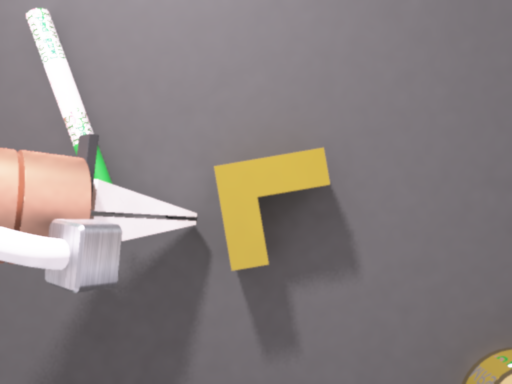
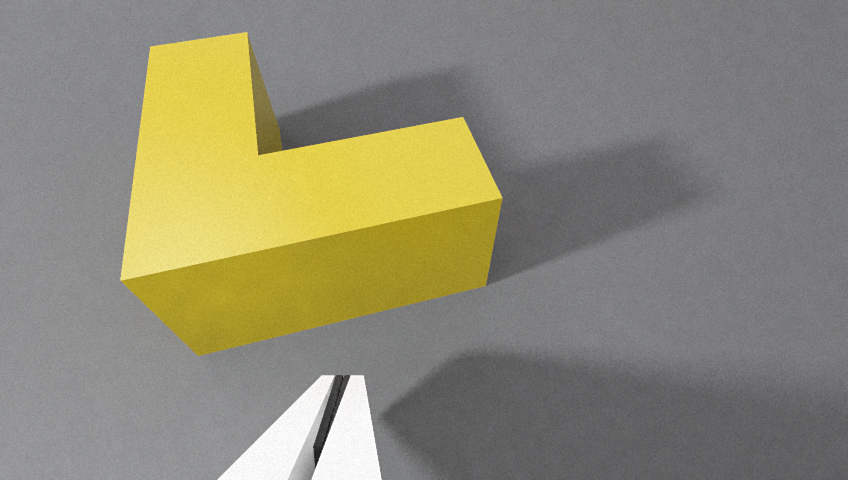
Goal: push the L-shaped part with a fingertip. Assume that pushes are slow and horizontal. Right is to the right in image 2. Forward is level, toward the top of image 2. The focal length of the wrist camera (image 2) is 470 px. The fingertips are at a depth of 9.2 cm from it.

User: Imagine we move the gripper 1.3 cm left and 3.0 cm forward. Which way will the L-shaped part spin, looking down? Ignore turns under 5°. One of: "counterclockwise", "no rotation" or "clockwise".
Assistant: no rotation

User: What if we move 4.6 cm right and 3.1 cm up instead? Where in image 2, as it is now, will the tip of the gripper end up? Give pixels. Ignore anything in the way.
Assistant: (638, 330)

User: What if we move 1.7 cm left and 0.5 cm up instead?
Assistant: (250, 392)
